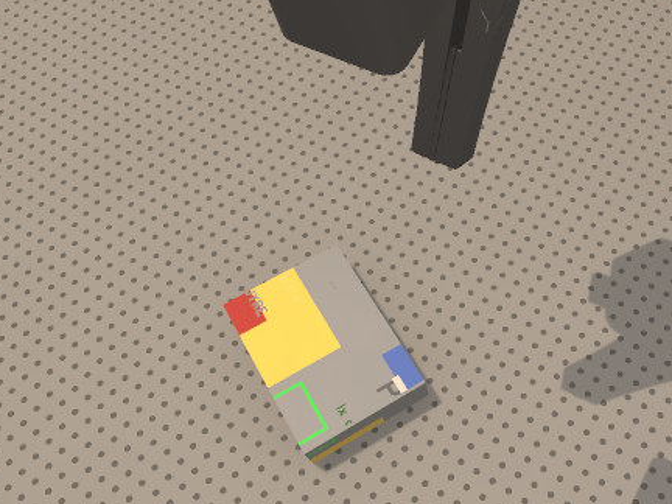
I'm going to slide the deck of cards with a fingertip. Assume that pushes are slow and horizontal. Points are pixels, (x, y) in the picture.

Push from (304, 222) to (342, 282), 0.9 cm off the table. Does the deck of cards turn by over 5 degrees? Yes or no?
Yes
